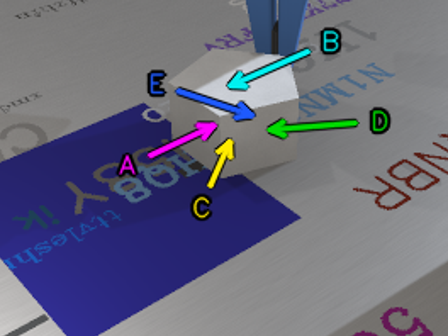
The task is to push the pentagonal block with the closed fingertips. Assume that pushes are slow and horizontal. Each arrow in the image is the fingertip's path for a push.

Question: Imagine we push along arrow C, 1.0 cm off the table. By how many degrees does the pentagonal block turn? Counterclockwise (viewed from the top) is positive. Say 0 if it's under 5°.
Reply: 0
